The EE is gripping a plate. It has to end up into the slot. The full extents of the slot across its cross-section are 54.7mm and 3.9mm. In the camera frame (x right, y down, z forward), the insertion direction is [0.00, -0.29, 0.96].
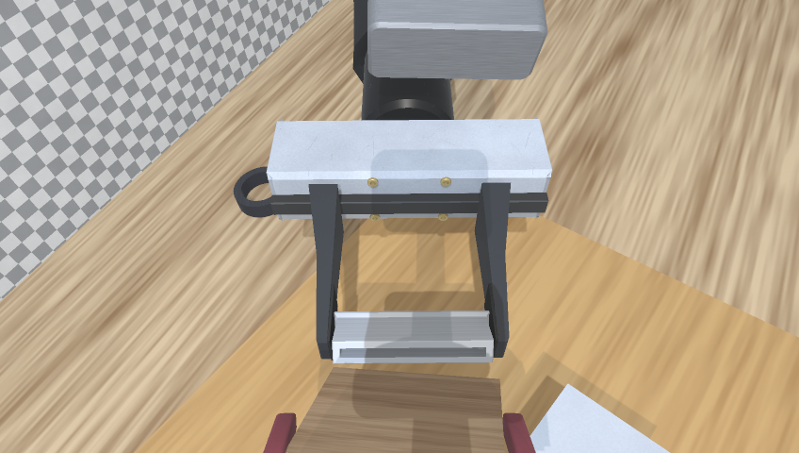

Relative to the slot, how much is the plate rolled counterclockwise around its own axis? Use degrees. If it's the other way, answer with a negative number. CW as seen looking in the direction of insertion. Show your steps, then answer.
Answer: Across its leading end, its midline runs from x=333, y=371 to x=499, y=383
Matched to the slot, that would run from x=333, y=371 to x=499, y=382
So it's rolled about 0°
Answer: 0
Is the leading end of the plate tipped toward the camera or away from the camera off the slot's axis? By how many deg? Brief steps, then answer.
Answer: Leading end at x=414, y=377
30 mm back along its center line: x=402, y=428
If it were straight, that would be at x=417, y=437
The difference has a component of 9.0 px toward the camera
At about 3.13 px/mm, that's 9.0 / 3.13 = 2.9 mm
Its tail end leans asin(2.9 / 30) = 6° that way, so its leading end points away from the camera
Answer: away, 6°
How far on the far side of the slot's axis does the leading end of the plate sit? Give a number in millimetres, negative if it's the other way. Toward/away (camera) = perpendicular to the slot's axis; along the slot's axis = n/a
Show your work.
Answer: Leading end at x=414, y=377, slot at x=412, y=352
Gap along the axis ≈ 27.3 mm
Pushed straight in, it lands at x=413, y=336
Its miss has a component of 16.0 px toward the camera
Scale that way ≈ 2.41 px/mm
Offset = 16.0 / 2.41 = 6.6 mm
Answer: -6.6
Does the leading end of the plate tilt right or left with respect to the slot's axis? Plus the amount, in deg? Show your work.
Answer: Leading end at x=414, y=377
30 mm back along its center line: x=402, y=428
If it were straight, that would be at x=417, y=437
The difference has a component of 15.3 px left
At about 3.68 px/mm, that's 15.3 / 3.68 = 4.2 mm
Its tail end leans asin(4.2 / 30) = 8° that way, so its leading end points right
Answer: right, 8°
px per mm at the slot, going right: 2.7
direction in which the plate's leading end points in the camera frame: [0.14, -0.20, 0.97]
